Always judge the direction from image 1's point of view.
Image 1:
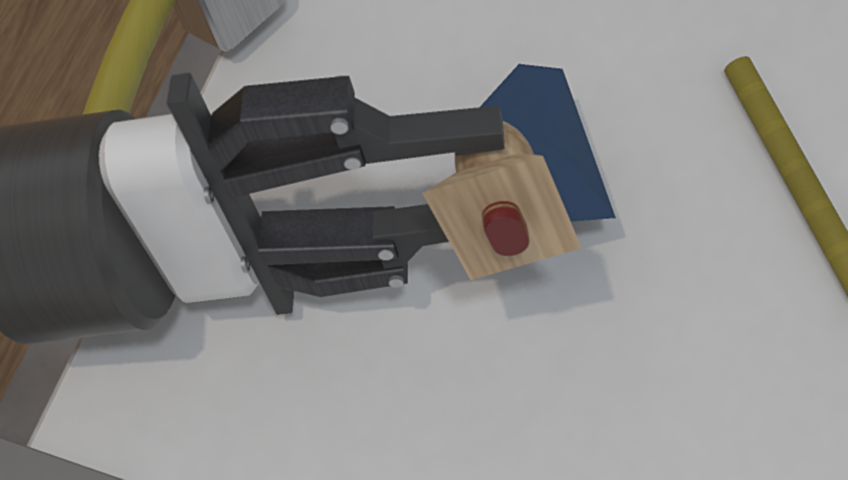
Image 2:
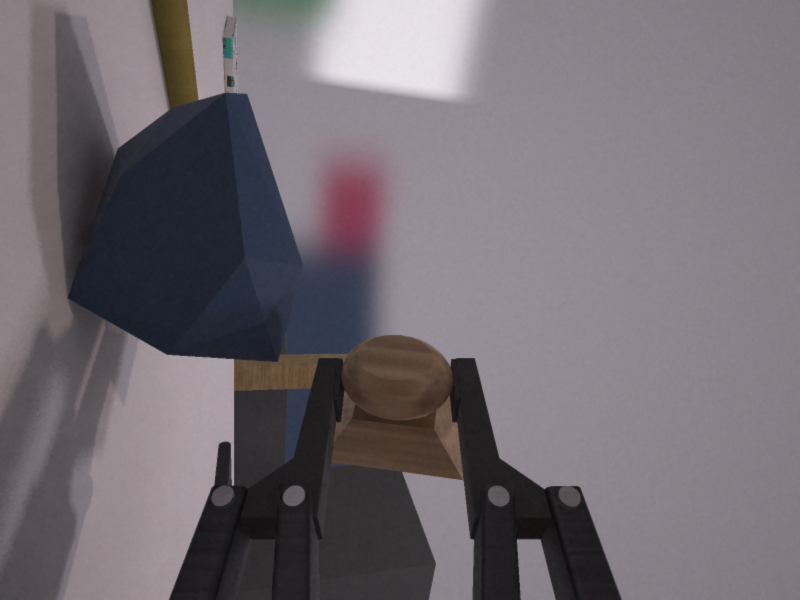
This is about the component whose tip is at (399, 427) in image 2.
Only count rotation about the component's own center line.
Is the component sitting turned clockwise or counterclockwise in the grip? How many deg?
Counterclockwise, 9°
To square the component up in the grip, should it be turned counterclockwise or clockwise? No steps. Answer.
Clockwise
